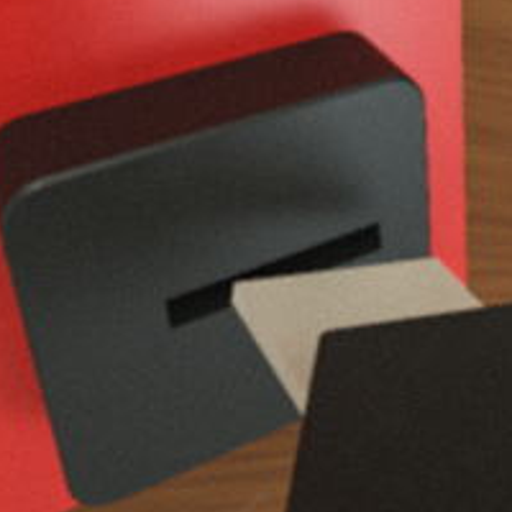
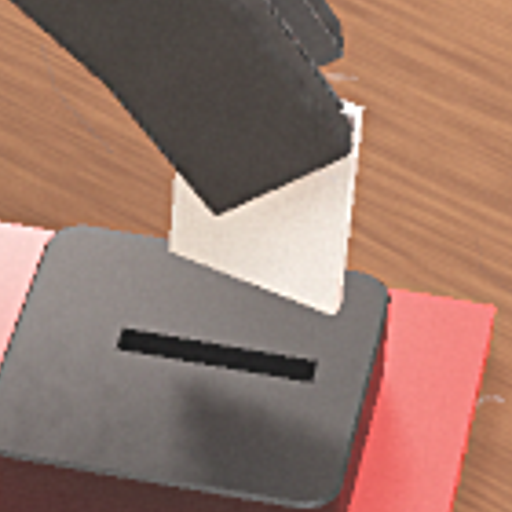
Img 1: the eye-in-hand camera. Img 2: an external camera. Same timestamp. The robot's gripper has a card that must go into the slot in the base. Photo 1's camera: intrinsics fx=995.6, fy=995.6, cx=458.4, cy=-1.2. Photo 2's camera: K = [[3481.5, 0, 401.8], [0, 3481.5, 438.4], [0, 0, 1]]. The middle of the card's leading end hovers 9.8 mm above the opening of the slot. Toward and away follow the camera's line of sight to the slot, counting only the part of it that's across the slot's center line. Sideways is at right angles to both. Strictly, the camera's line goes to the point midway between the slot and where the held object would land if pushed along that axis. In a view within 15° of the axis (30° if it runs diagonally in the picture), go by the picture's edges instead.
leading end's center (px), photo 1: (339, 277)
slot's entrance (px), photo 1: (279, 273)
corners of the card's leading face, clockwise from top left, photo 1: (234, 282), (435, 256), (431, 273), (231, 300)
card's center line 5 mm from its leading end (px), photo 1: (359, 302)
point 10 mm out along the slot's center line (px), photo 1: (313, 326)
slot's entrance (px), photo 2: (216, 355)
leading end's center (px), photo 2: (254, 279)
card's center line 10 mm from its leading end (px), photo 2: (260, 219)
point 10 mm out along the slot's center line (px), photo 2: (219, 298)
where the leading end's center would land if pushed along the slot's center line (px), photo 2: (251, 334)
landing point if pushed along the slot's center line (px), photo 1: (304, 228)
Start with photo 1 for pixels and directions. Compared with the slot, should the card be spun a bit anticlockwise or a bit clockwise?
anticlockwise
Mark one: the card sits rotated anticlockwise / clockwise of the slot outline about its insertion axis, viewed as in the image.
clockwise
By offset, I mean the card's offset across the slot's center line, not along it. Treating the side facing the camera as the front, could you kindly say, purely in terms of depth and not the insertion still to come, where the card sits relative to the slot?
In front of it
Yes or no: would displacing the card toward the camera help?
No
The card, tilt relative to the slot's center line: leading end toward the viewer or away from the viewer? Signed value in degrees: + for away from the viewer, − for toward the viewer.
+3
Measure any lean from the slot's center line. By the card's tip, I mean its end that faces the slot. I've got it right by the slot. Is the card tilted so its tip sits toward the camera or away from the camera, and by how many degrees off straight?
Tip away from the camera, 3°
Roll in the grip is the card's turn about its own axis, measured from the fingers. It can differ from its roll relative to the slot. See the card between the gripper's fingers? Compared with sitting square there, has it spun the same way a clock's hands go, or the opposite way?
It has spun the same way as a clock's hands, by 31°.
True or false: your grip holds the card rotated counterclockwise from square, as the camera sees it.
False
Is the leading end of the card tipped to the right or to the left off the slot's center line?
left
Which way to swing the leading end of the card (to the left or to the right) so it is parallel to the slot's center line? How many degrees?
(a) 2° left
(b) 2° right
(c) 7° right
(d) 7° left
b
